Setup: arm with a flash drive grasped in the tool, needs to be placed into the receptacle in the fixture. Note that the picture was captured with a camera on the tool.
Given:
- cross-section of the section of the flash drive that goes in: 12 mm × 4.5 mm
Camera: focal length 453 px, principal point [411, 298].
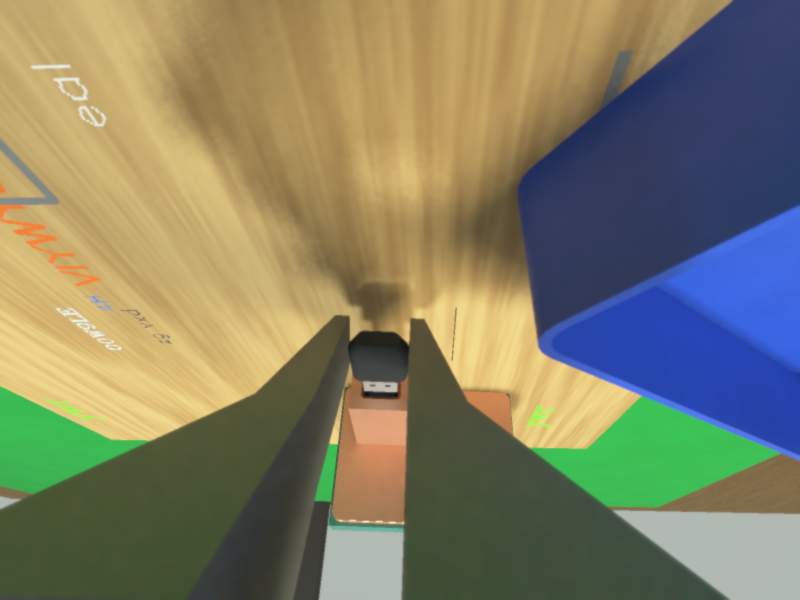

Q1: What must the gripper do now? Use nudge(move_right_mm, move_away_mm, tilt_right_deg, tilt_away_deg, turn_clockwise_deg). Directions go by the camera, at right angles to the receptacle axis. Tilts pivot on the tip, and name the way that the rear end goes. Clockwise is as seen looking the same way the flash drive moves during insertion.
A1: nudge(0.0, 0.0, 0, 0, 0)
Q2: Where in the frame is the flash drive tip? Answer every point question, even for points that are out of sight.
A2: [381, 385]
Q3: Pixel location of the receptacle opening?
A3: [381, 389]
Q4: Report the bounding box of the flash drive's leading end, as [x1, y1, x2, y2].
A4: [364, 379, 397, 392]
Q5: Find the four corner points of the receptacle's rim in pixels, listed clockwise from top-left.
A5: [364, 382], [398, 383], [398, 397], [363, 395]
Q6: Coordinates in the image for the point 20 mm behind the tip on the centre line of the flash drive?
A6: [379, 362]
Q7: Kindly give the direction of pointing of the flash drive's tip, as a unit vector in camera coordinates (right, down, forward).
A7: [-0.03, 0.55, 0.84]
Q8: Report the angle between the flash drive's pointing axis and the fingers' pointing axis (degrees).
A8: 52
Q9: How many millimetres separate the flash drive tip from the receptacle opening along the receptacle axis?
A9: 3.9 mm
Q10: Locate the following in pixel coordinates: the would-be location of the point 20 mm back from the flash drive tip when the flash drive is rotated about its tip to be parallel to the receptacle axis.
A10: [379, 362]
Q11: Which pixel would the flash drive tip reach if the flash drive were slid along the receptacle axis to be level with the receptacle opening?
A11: [381, 389]
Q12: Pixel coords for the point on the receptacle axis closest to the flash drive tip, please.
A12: [381, 385]
